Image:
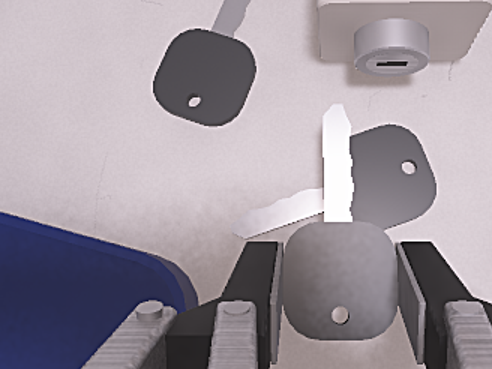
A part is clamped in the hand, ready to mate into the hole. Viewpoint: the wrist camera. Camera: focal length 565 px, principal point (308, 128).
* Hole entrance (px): (391, 63)
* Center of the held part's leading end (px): (337, 105)
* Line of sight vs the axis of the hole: 67°
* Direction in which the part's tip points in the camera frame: [0.00, -0.97, 0.23]
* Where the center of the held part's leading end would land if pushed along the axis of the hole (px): (337, 66)

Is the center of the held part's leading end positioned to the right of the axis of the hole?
No

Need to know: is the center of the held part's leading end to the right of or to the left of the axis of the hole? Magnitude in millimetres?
Left, 14 mm

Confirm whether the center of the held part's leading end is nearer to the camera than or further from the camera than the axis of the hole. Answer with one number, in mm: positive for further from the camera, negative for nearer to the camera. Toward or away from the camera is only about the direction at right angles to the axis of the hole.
0

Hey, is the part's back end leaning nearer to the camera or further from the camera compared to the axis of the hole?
Further
